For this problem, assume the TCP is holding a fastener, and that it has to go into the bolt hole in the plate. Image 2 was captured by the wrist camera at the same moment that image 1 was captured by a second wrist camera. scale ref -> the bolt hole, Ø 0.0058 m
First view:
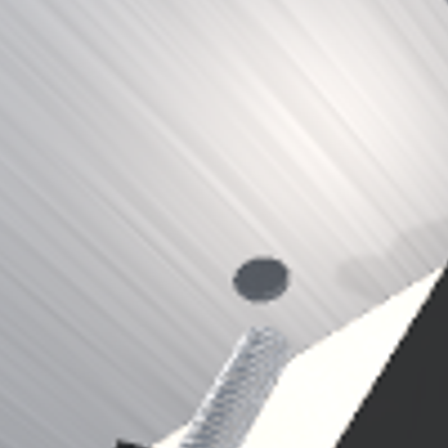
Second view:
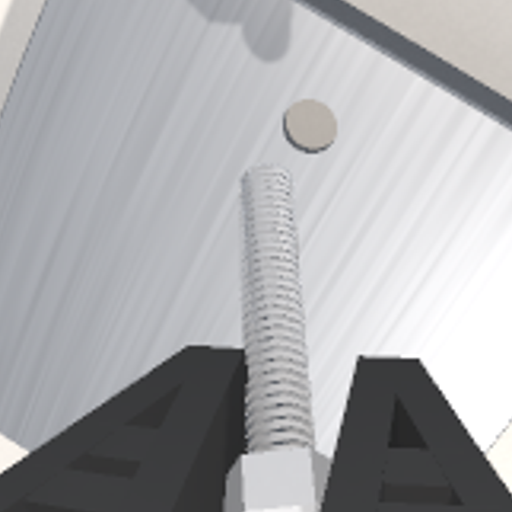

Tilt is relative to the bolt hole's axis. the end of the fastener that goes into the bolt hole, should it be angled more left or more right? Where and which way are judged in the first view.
left
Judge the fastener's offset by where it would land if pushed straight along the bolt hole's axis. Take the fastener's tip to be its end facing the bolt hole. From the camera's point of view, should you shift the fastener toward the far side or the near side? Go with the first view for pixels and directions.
The far side
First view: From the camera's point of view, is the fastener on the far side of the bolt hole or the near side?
The near side
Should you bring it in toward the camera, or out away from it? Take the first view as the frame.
Out away from it
